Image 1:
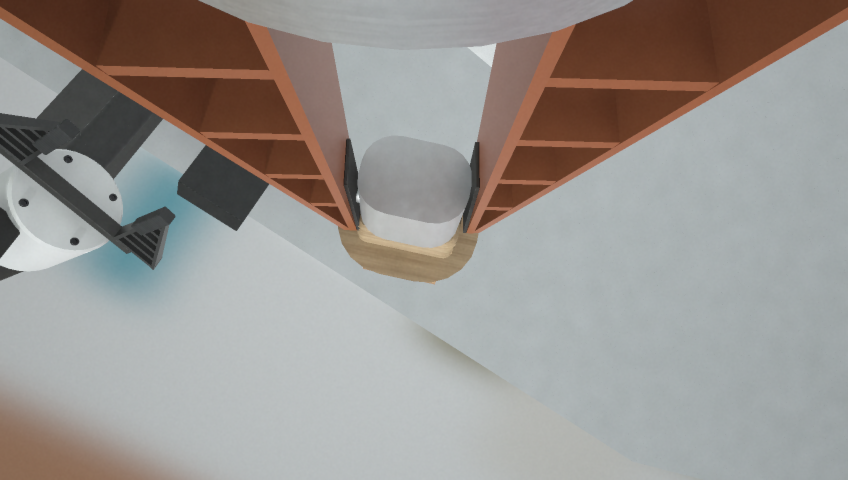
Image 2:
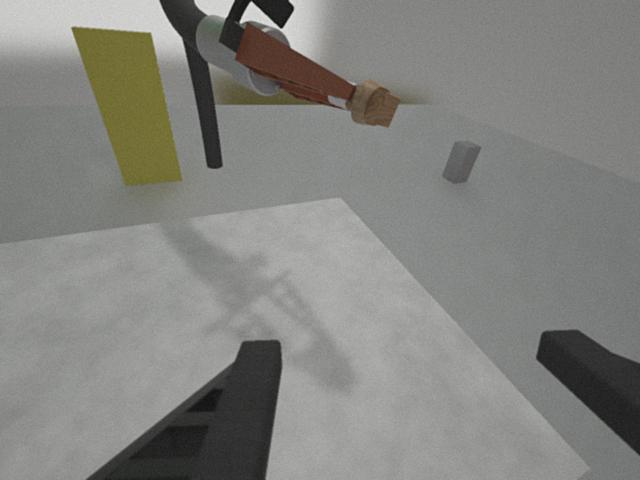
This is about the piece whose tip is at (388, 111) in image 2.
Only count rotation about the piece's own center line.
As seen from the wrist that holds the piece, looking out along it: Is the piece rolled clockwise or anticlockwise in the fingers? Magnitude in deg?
Clockwise, 11°
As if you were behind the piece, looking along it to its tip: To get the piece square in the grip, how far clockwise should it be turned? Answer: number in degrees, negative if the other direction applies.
-11
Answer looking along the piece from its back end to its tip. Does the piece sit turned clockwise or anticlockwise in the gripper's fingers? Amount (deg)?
Clockwise, 11°
